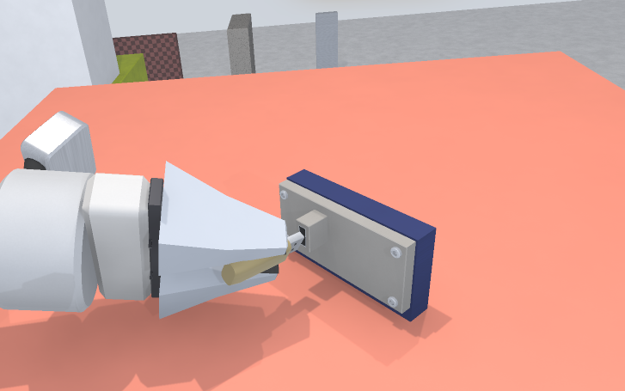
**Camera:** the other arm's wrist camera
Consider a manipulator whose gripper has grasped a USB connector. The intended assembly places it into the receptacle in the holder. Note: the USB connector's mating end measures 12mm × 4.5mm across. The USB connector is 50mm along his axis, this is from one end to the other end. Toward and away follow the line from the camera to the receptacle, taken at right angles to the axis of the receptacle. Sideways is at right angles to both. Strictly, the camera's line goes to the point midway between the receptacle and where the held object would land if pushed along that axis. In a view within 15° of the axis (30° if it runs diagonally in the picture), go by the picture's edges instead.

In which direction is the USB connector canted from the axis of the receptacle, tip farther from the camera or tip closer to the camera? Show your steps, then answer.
If it were straight, the USB connector would be seen about 57° from end-on
It's seen about 53° from end-on
Its rear end leans 57 - 53 = 4° closer to the camera, so its tip points farther from the camera
So: Farther
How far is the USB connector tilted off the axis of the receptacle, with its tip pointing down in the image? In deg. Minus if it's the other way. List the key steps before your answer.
Tip at (298, 240)
50 mm back along its center line: (228, 273)
If it were straight, that would be at (228, 281)
The difference has a component of 6.6 px up in the image
At about 1.96 px/mm, that's 6.6 / 1.96 = 3.4 mm
Its rear end leans asin(3.4 / 50) = 4° that way, so its tip points down in the image
So: 4
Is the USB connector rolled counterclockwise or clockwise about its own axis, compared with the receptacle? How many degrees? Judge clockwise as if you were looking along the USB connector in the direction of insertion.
25° clockwise
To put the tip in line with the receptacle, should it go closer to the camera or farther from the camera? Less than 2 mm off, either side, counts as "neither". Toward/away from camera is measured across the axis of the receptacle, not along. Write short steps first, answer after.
Tip at (298, 240), receptacle at (302, 236)
Gap along the axis ≈ 4.3 mm
Pushed straight in, it lands at (304, 237)
Its miss has a component of 1.0 px closer to the camera
Scale that way ≈ 0.98 px/mm
Offset = 1.0 / 0.98 = 1.0 mm
So: neither
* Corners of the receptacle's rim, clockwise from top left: (299, 225), (305, 229), (305, 246), (300, 243)
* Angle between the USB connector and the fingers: 35°
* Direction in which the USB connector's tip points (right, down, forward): [0.79, -0.29, 0.54]
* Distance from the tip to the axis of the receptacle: 1.4 mm
